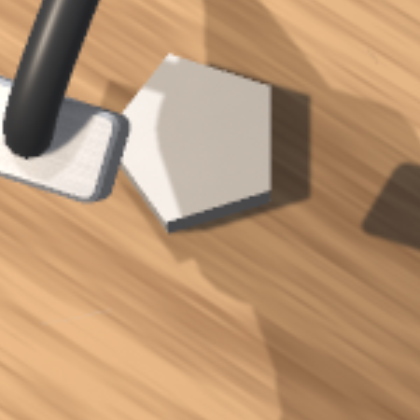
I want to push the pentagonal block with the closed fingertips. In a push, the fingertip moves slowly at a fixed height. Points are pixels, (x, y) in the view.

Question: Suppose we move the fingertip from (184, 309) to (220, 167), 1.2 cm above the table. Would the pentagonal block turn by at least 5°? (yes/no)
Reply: yes
